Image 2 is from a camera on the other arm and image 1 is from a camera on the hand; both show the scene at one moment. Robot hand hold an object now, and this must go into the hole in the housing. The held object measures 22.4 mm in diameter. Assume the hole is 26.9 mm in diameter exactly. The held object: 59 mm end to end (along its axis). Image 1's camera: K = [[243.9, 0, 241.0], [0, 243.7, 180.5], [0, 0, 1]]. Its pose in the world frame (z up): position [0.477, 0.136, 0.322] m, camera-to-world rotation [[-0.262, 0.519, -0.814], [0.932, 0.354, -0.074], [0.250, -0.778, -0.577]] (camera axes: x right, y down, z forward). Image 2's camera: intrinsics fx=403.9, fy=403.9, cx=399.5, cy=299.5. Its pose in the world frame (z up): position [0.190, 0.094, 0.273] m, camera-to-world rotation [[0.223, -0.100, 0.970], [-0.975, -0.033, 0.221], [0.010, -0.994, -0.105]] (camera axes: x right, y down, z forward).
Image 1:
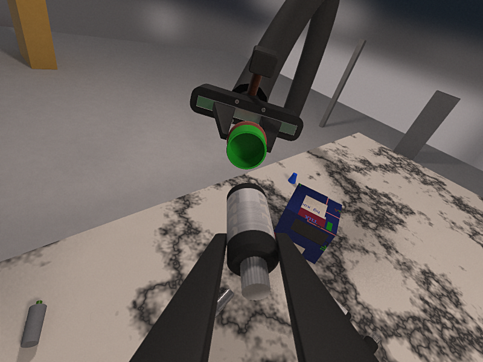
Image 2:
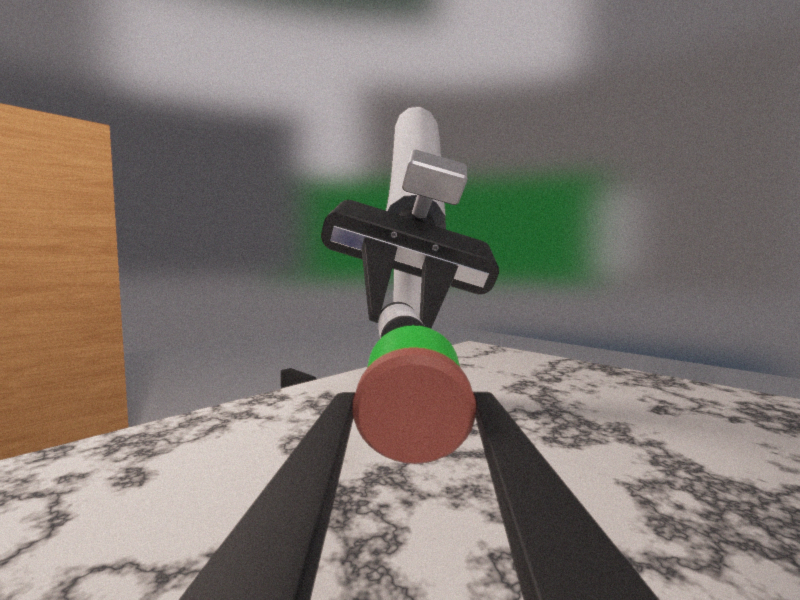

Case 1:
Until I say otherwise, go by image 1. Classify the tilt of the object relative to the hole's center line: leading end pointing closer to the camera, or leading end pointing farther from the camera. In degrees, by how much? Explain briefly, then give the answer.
Leading end at (246, 196)
50 mm back along its center line: (254, 271)
If it were straight, that would be at (244, 259)
The difference has a component of 13.0 px farther from the camera
At about 1.87 px/mm, that's 13.0 / 1.87 = 7.0 mm
Its tail end leans asin(7.0 / 50) = 8° that way, so its leading end points closer to the camera
So: Closer, 8 deg

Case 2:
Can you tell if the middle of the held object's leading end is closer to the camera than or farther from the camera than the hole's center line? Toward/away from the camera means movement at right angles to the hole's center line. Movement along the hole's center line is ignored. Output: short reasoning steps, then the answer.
Image 1: leading end at (246, 196), hole at (246, 151)
Image 2: leading end at (405, 342), hole at (413, 368)
Let g be the gap along the axis, d the offset away from image 1's camera, and s the offset to the right in image 1
s ≈ 0.3 mm
In image 1 it looks 26.3 mm out along the axis: 0.32 g + 0.95 d = 26.3
In image 2 it looks 11.3 mm out along the axis: 0.43 g - 0.87 d + 0.25 s = 11.3
Solving: g = 48.8 mm, d = 11.2 mm
So: Farther

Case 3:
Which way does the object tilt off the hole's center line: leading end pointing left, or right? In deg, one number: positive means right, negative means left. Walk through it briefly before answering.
Leading end at (246, 196)
50 mm back along its center line: (254, 271)
If it were straight, that would be at (244, 259)
The difference has a component of 9.9 px right
At about 2.49 px/mm, that's 9.9 / 2.49 = 4.0 mm
Its tail end leans asin(4.0 / 50) = 5° that way, so its leading end points left
So: -5

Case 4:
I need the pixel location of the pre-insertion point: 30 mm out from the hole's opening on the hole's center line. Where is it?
(246, 166)

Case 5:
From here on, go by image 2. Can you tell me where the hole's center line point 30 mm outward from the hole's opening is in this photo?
(413, 335)

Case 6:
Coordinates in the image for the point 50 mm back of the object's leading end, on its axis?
(397, 319)

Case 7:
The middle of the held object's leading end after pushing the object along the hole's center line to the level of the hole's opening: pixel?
(403, 397)

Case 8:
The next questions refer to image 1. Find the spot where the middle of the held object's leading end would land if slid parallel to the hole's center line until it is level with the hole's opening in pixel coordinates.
(246, 165)
